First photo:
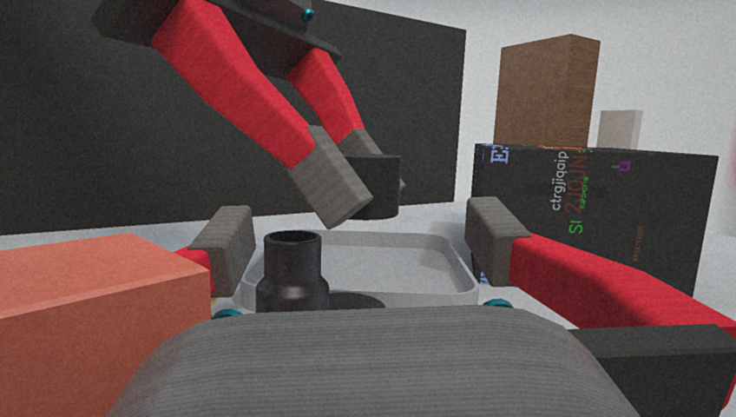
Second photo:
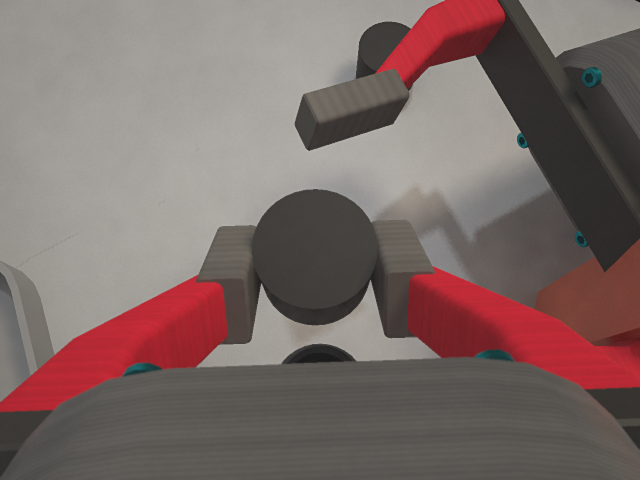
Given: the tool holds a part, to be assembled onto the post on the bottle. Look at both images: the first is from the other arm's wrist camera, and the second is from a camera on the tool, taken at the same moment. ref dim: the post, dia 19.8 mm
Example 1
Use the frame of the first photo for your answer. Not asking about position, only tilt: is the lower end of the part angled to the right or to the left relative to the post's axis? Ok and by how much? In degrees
0 degrees
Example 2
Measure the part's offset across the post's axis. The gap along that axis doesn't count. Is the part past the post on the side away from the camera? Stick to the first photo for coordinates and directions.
No
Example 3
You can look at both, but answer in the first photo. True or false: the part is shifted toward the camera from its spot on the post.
True
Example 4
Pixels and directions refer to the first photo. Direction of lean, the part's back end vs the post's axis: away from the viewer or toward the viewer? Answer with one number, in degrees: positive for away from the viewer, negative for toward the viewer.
0
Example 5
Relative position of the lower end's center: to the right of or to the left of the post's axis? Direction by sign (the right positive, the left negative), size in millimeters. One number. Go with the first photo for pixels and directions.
22.3
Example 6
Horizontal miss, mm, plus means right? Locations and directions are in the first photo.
22.3 mm
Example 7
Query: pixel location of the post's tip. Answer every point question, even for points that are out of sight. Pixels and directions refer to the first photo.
[292, 236]
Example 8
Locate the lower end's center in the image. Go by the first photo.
[360, 212]
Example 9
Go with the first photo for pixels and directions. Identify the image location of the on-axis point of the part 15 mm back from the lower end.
[361, 166]
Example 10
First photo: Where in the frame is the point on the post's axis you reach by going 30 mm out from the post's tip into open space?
[292, 148]
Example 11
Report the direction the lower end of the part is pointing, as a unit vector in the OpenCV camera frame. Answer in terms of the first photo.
[-0.03, 0.98, 0.19]
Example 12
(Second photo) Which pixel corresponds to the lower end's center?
[315, 271]
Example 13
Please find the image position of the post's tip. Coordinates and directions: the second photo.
[319, 388]
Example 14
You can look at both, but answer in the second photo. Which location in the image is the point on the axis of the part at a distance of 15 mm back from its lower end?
[314, 251]
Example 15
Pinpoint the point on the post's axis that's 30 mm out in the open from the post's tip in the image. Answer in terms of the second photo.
[319, 377]
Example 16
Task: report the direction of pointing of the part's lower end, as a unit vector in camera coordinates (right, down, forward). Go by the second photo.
[0.00, 0.32, 0.95]
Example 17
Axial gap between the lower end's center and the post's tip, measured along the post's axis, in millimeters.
10.6 mm
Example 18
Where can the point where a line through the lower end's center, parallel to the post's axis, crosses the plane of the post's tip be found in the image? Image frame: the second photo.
[316, 283]
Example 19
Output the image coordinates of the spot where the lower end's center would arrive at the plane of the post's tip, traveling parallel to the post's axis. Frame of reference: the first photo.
[359, 244]
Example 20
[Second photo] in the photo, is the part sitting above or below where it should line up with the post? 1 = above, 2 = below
1
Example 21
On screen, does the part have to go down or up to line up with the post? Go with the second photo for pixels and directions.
Down
